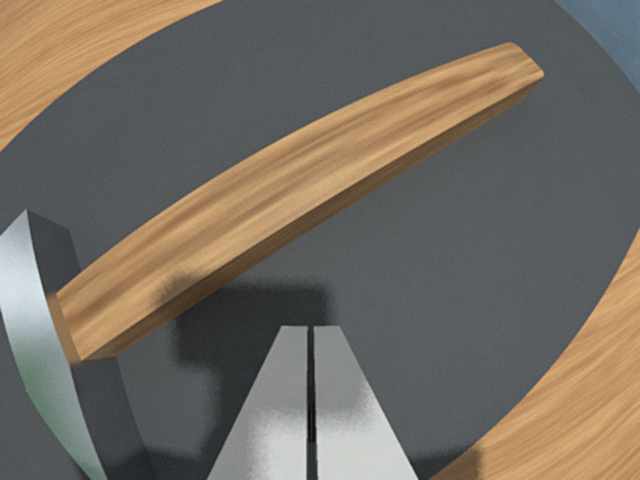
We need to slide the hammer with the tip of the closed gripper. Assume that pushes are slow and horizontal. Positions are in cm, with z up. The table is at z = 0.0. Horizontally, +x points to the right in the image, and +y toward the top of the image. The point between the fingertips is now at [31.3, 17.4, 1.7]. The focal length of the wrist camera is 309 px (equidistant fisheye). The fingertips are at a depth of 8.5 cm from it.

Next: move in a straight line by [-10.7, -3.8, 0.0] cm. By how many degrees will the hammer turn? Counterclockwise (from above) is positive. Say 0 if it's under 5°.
-45

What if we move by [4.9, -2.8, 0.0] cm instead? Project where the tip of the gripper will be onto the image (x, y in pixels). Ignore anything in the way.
[465, 420]
